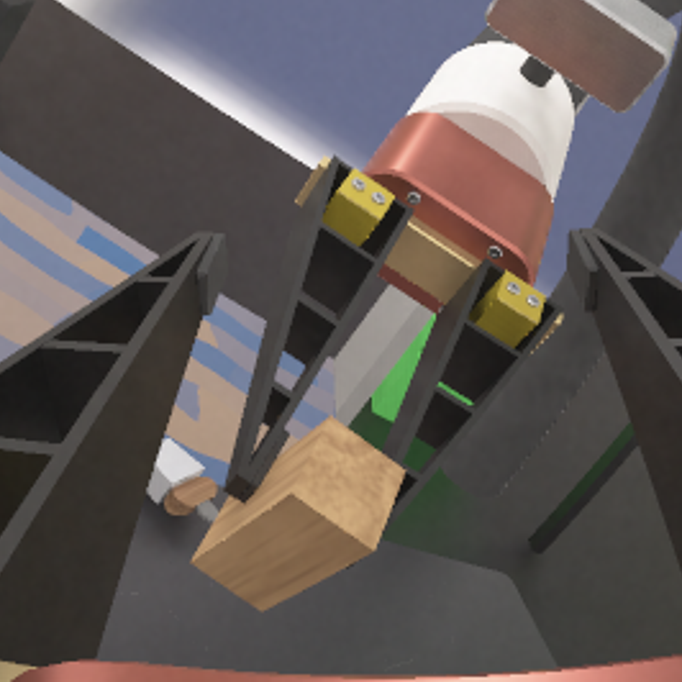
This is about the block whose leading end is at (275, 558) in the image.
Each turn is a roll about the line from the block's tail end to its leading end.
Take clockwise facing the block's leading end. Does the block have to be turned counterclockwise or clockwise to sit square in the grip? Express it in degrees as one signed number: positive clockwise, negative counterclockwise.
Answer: -7
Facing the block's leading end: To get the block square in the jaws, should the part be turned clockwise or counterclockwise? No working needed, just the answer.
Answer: counterclockwise
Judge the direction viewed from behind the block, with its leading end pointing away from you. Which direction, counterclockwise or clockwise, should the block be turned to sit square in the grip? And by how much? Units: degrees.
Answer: 7 deg clockwise
